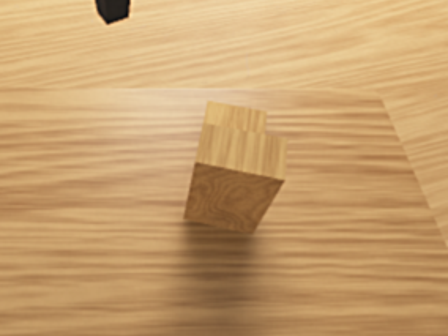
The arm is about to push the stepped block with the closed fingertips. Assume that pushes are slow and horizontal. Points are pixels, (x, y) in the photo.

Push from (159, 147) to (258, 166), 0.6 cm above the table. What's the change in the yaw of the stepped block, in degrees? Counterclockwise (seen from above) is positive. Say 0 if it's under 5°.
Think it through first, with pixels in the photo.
In the photo, it goes mostly right.
The center of mass is at (230, 172). Projected to the push's height, it's at (224, 188).
The push's line passes above the center of mass.
Pushing right, above the center of mass, turns it clockwise.
Answer: -59
